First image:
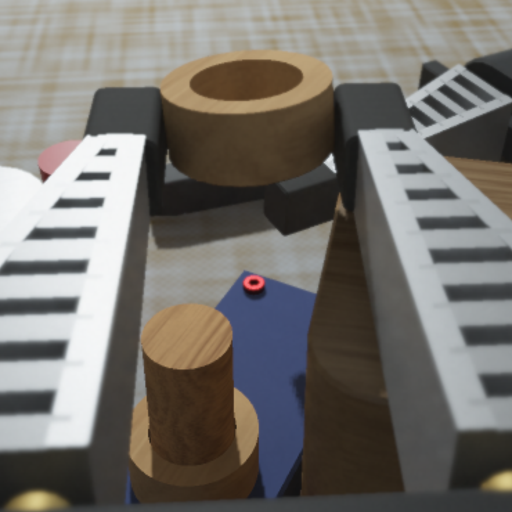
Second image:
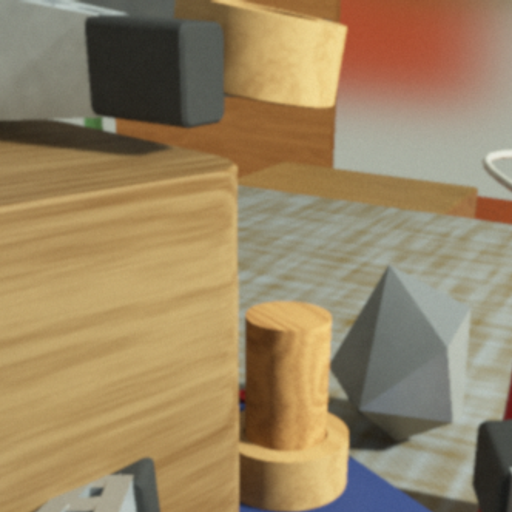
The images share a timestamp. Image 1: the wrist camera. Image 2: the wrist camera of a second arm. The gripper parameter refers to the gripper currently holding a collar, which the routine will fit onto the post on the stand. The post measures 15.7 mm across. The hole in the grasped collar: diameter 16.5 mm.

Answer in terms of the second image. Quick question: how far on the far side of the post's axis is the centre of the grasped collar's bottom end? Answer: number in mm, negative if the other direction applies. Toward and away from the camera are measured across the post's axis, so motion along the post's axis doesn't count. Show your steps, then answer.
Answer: The second image: bottom at (252, 89), post at (288, 315)
The first image: bottom at (251, 147), post at (186, 334)
Let g be the gap along the axis, d the offset away from the second image's camera, and s the offset to the right in the second image
s ≈ -6.5 mm
In the second image it looks 33.3 mm out along the axis: 0.94 g + 0.34 d + 0.01 s = 33.3
In the first image it looks 11.2 mm across the axis (right is positive): -0.91 d - 0.41 s = 11.2
Solving: g = 38.9 mm, d = -9.4 mm
So: -9.4

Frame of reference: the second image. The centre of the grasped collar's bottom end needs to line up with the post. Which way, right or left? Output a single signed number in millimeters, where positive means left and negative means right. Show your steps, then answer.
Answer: Bottom at (252, 89), post at (288, 315)
Gap along the axis ≈ 38.7 mm
Pushed straight on, it lands at (251, 332)
Its miss has a component of 36.5 px left
Scale that way ≈ 5.65 px/mm
Offset = 36.5 / 5.65 = 6.5 mm
So: -6.5
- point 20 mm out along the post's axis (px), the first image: (181, 243)
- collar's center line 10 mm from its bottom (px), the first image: (246, 85)
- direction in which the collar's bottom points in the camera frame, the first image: [0.06, 0.91, 0.41]
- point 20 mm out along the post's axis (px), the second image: (291, 203)
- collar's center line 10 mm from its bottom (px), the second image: (261, 16)
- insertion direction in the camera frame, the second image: [-0.06, 0.87, 0.49]
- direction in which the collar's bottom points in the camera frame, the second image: [-0.19, 0.86, 0.47]
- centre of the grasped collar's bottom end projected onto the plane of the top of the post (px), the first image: (252, 337)
